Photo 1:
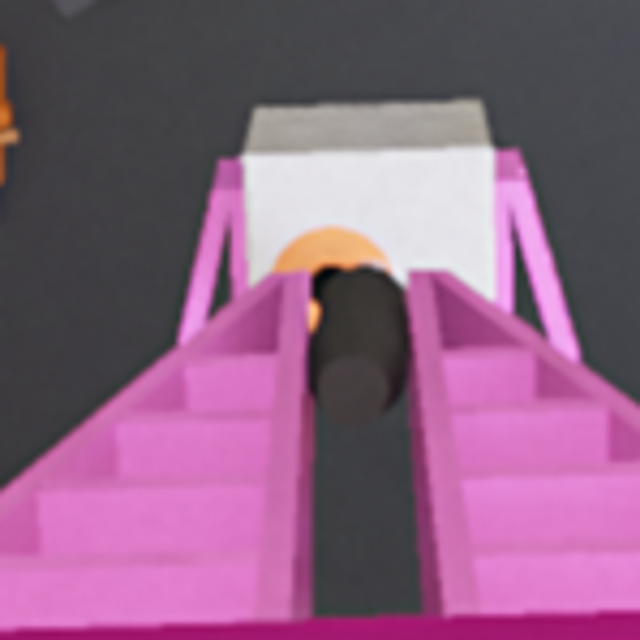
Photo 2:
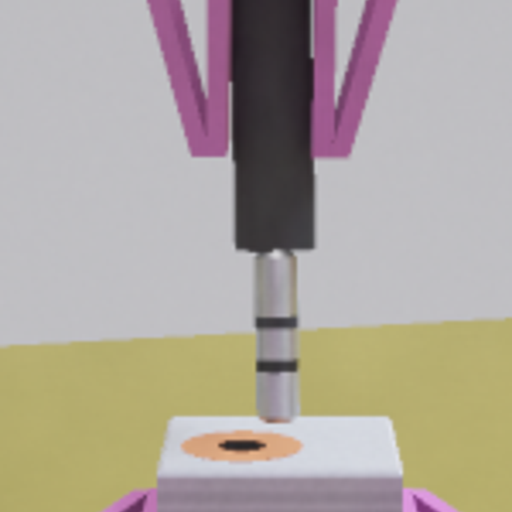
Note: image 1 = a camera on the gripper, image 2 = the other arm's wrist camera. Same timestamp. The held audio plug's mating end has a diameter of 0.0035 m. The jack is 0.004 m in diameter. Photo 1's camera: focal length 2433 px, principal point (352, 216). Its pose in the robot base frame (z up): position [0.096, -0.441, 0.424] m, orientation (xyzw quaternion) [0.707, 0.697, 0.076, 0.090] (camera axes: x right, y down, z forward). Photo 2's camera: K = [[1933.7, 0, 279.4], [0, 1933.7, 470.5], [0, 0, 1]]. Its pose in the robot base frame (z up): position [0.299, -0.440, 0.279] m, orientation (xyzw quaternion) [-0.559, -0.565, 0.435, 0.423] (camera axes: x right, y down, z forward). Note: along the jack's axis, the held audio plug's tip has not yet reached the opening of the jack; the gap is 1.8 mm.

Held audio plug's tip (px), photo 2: (278, 421)
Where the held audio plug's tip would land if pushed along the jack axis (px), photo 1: (369, 274)
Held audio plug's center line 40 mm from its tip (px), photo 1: (354, 377)
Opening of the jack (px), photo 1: (332, 287)
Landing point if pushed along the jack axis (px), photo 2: (278, 443)
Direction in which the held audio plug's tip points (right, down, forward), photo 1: [0.03, -0.12, 0.99]
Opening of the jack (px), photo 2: (241, 446)
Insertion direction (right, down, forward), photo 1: [0.01, -0.23, 0.97]
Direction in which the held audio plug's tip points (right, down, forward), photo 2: [0.02, 0.99, 0.15]
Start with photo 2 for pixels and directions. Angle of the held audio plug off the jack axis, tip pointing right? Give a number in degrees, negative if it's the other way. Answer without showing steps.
+0.9
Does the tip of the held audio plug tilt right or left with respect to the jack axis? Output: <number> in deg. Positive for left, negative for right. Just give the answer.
-0.9
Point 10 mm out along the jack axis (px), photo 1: (330, 322)
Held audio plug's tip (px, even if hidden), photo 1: (369, 280)
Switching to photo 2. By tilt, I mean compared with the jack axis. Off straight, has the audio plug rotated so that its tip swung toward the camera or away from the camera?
Toward the camera
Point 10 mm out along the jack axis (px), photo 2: (241, 325)
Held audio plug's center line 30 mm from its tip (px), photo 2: (271, 47)
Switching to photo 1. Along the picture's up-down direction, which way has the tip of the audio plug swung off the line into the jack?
Downward
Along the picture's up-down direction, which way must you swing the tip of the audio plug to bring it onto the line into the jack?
Upward
